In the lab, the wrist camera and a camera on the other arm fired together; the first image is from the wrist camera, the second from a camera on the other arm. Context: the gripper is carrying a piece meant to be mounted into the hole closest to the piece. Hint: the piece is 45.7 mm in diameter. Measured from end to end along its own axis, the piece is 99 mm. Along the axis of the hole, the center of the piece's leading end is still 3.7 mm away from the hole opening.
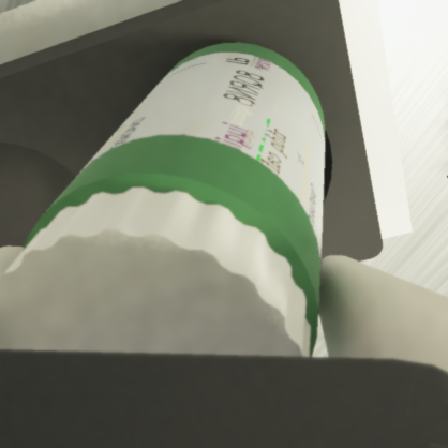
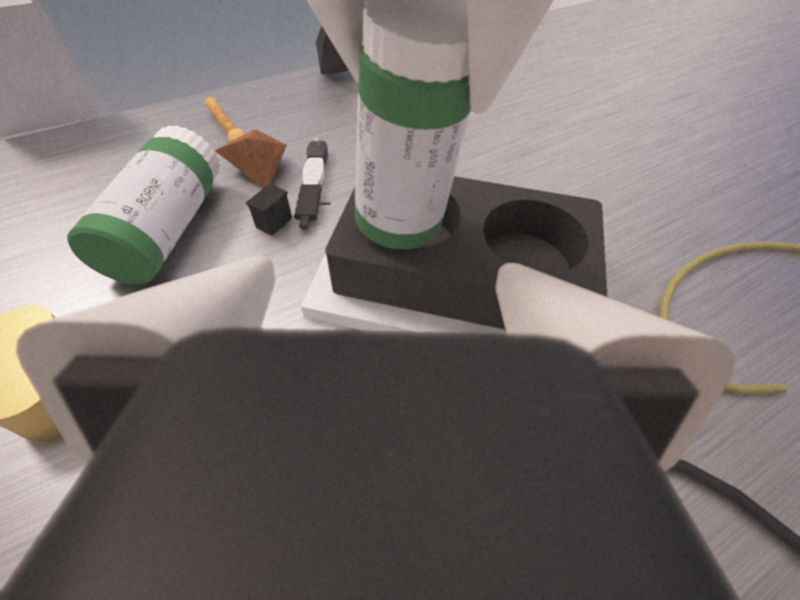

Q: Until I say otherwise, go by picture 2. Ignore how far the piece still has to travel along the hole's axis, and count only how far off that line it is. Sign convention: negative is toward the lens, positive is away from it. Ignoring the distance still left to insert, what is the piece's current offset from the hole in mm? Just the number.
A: -9.8
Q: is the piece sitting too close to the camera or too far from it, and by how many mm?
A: too close to the camera, 9.8 mm
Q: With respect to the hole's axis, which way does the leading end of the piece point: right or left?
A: Left
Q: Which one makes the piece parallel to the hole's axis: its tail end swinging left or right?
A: Left
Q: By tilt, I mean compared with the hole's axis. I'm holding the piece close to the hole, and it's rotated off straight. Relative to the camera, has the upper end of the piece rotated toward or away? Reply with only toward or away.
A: toward
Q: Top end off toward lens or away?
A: toward
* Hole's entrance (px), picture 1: (230, 172)
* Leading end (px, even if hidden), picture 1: (235, 134)
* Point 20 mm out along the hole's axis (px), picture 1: (228, 202)
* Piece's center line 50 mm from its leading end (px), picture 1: (202, 217)
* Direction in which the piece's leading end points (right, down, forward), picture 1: [0.18, -0.55, 0.81]
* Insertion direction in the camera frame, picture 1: [0.08, -0.56, 0.83]
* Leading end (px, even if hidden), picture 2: (398, 218)
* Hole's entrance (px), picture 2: (410, 211)
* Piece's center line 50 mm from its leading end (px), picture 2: (409, 136)
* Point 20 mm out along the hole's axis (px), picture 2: (412, 182)
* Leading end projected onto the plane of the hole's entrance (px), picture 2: (397, 223)
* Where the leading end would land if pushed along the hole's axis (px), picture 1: (236, 129)
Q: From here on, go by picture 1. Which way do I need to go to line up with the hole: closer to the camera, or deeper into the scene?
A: Deeper into the scene.
